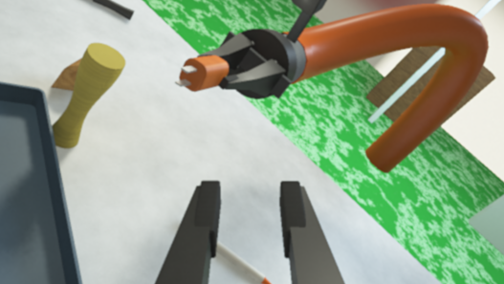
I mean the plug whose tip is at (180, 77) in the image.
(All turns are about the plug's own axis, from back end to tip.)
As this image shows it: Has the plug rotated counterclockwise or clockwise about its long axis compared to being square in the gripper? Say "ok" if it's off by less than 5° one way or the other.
counterclockwise
